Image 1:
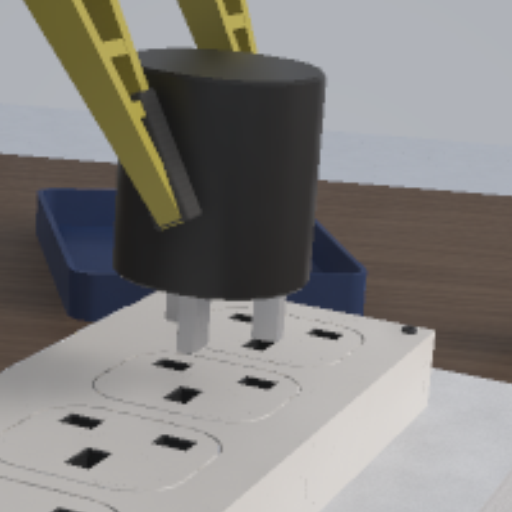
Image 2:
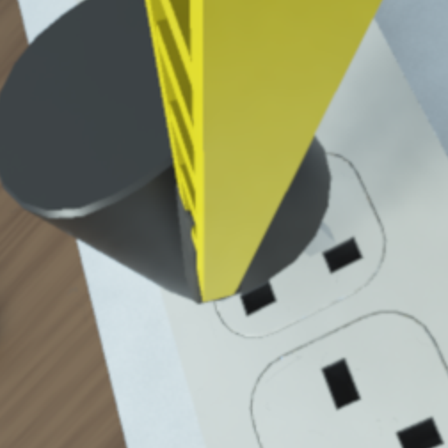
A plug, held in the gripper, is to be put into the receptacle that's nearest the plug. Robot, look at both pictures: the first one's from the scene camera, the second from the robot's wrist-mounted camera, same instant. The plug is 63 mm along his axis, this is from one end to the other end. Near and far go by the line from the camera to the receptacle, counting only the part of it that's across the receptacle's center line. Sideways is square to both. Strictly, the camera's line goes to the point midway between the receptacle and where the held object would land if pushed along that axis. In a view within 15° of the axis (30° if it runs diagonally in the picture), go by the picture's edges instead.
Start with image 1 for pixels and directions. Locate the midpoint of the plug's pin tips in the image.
(206, 341)

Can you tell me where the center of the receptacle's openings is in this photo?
(197, 385)

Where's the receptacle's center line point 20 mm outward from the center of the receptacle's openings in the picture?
(202, 301)

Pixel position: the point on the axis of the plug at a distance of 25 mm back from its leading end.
(213, 234)

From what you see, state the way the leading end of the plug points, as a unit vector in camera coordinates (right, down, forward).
[-0.08, 0.96, 0.29]

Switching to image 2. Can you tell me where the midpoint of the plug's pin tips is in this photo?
(262, 230)

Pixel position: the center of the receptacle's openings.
(286, 242)

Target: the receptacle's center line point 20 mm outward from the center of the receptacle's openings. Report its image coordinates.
(249, 210)

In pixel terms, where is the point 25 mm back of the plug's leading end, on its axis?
(210, 186)

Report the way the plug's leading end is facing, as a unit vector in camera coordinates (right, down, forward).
[0.44, 0.32, 0.84]

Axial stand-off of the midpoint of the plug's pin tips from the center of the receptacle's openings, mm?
11 mm

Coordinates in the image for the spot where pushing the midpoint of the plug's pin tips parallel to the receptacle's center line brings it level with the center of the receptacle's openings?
(281, 247)

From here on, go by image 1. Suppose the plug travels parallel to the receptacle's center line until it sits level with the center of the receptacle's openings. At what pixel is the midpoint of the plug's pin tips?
(203, 385)

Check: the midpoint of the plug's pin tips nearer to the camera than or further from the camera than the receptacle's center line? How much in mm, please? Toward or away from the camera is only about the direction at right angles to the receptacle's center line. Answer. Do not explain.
0 mm

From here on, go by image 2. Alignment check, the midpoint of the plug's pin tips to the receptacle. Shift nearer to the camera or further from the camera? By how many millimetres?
0 mm
